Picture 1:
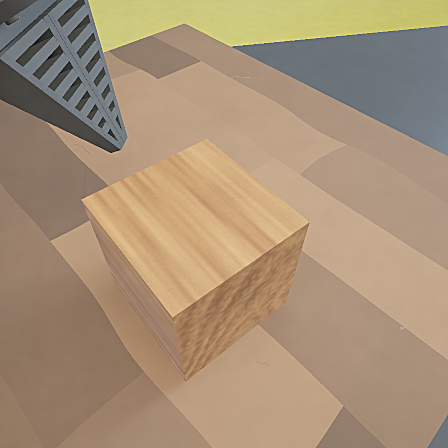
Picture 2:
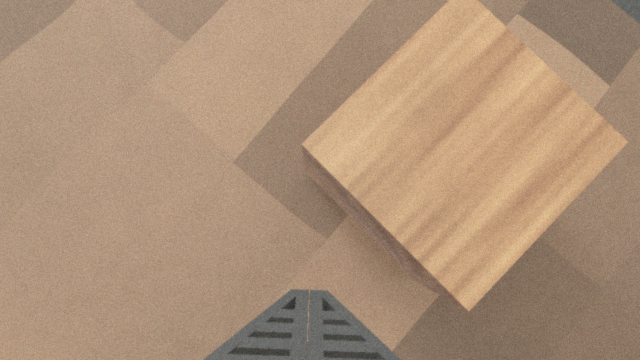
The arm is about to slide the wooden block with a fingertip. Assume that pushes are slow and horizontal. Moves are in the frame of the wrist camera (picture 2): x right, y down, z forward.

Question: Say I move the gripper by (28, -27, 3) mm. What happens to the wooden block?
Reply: It slides along with almost no turn.
